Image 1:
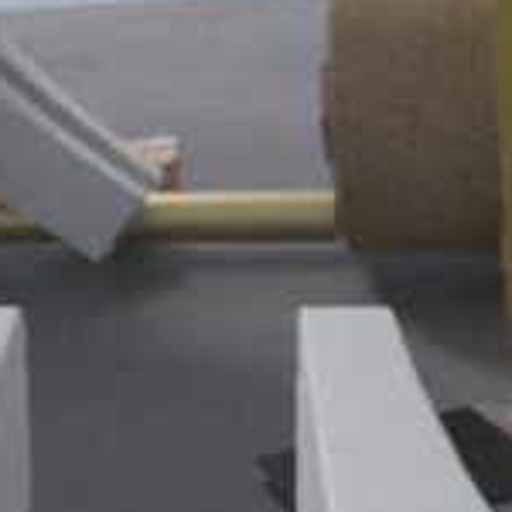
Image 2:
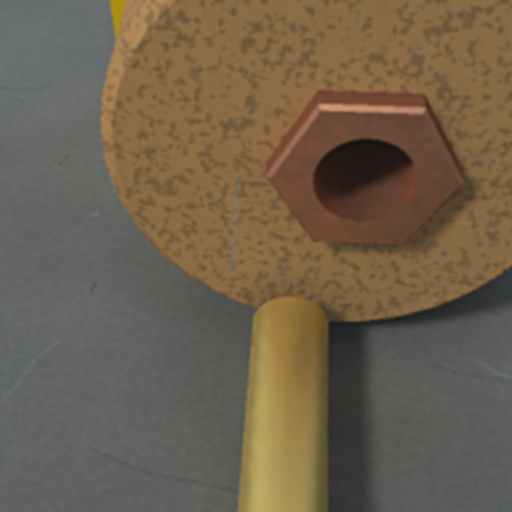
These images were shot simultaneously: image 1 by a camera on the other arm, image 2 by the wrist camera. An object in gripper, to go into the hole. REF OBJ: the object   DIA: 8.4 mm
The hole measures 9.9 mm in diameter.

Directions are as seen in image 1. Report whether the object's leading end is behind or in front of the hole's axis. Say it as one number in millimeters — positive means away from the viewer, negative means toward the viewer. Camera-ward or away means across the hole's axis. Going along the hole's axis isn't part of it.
11.7

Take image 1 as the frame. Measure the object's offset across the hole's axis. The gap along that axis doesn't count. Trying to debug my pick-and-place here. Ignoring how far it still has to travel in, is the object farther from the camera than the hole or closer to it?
Farther

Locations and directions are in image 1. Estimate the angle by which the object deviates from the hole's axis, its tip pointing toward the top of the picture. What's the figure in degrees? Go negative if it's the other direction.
-0.8

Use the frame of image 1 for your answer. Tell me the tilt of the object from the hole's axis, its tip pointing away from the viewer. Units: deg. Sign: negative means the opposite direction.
-0.4
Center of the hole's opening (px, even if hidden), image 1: (326, 106)
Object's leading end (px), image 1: (336, 215)
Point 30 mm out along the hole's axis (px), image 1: (141, 113)
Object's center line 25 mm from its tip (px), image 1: (188, 217)
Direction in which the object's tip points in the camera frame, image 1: [0.98, -0.04, -0.19]
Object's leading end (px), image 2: (290, 322)
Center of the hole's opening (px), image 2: (365, 182)
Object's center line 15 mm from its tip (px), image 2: (285, 433)
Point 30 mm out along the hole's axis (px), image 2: (377, 446)
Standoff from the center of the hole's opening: 0.2 mm
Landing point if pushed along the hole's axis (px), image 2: (290, 321)
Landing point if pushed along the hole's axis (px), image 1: (338, 215)

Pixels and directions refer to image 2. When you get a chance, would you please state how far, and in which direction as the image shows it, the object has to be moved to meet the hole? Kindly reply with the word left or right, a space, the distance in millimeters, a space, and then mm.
right 7.6 mm
